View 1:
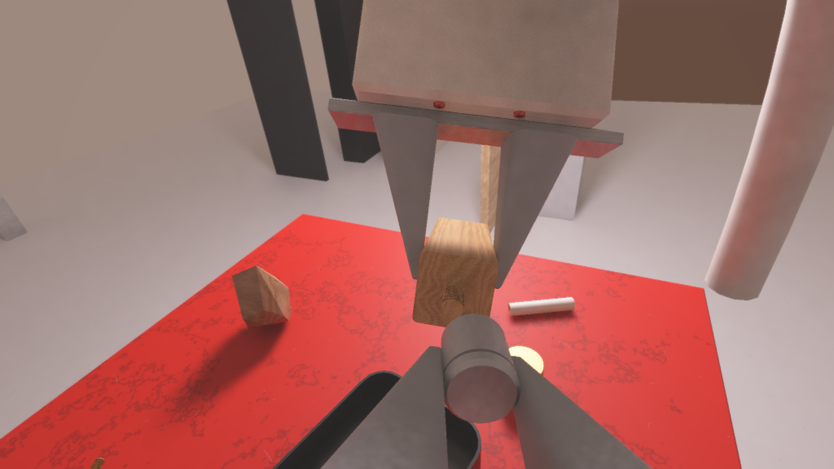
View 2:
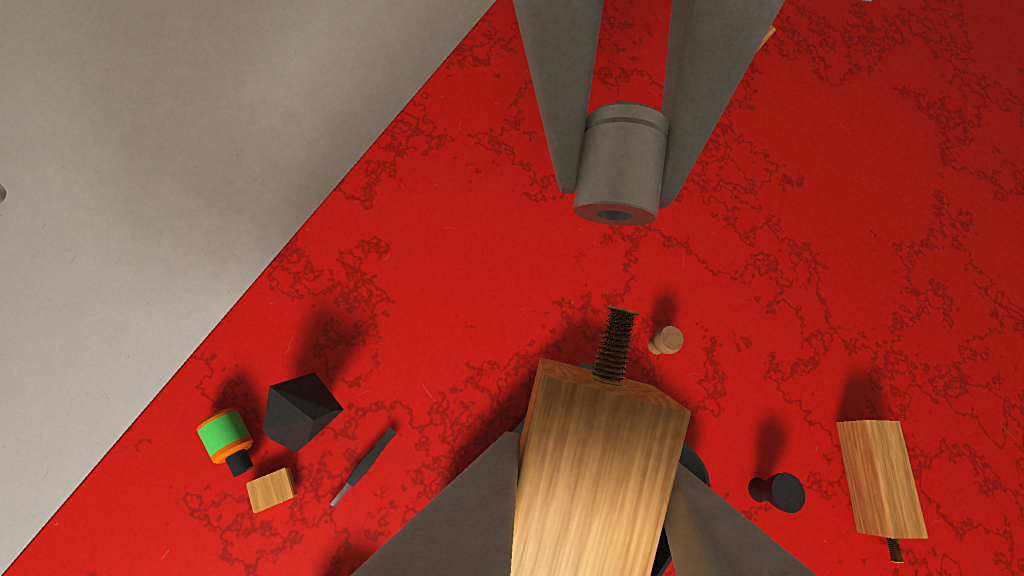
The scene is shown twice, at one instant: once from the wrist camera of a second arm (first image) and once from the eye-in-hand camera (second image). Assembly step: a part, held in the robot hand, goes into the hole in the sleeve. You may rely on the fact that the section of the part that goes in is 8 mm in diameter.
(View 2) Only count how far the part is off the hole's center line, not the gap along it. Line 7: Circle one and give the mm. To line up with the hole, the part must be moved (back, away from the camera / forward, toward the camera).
Forward, toward the camera, 2.5 mm
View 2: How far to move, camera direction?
2.5 mm toward the camera.
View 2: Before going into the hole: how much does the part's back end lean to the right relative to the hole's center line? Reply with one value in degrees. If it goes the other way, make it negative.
-6
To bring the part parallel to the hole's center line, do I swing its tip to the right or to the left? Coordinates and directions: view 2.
left
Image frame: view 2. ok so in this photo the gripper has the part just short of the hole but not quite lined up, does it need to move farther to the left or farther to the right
farther to the left
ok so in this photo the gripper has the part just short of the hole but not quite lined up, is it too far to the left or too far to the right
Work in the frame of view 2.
too far to the right
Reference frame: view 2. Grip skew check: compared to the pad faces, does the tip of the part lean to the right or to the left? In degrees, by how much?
right, 6°
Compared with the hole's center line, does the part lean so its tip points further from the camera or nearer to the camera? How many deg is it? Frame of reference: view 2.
nearer, 4°
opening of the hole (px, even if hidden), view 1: [473, 341]
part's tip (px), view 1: [452, 309]
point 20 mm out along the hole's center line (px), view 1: [467, 310]
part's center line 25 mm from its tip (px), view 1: [454, 286]
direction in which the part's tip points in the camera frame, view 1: [-0.13, 0.21, -0.97]
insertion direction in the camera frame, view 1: [-0.04, 0.30, -0.95]
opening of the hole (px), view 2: [614, 215]
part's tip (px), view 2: [623, 309]
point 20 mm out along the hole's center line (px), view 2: [603, 298]
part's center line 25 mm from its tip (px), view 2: [598, 411]
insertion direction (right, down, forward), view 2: [0.15, -0.98, 0.09]
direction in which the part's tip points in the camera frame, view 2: [0.24, -0.97, 0.01]
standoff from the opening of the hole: 21.7 mm
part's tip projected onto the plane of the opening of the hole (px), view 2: [635, 220]
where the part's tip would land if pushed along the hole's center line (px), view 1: [455, 343]
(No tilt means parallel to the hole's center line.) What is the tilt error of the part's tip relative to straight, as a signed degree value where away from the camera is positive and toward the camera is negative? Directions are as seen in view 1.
-6°
